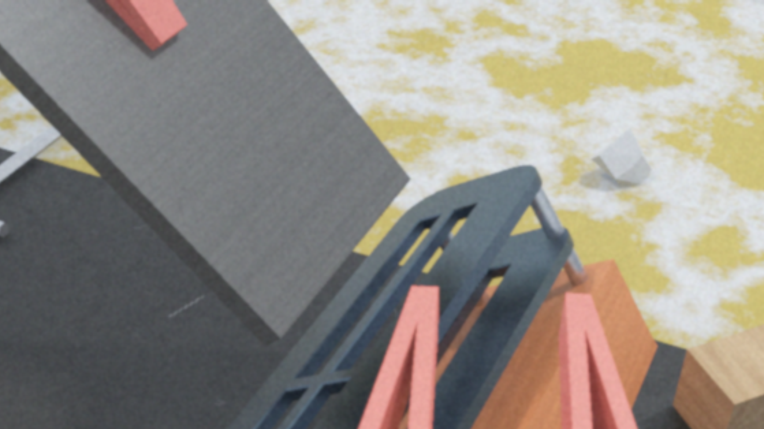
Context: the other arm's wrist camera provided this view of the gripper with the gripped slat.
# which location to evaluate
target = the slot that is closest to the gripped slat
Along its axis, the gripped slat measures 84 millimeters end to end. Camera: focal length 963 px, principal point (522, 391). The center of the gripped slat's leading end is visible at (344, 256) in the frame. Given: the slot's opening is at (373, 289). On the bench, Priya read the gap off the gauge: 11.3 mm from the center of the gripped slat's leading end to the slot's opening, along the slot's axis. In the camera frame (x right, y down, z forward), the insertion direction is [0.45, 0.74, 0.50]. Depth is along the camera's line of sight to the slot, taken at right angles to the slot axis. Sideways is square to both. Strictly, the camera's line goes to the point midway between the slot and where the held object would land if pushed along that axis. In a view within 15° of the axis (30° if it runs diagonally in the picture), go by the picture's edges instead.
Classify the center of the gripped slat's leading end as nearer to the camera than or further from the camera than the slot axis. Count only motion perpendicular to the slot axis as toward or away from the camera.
Nearer

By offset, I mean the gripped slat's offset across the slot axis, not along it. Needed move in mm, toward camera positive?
-2.5 mm

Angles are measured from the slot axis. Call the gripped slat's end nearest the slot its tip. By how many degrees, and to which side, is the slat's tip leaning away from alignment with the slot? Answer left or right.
7.7 degrees, right

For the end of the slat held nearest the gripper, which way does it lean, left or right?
left

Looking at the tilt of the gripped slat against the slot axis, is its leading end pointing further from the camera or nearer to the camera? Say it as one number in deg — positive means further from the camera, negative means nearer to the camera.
-6.5

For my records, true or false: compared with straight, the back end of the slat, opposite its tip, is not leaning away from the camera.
False

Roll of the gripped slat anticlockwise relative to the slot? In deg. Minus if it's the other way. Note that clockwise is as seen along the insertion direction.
-0.8

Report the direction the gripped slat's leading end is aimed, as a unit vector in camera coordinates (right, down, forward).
[0.59, 0.70, 0.40]

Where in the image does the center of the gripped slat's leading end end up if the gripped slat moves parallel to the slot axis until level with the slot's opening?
(370, 295)
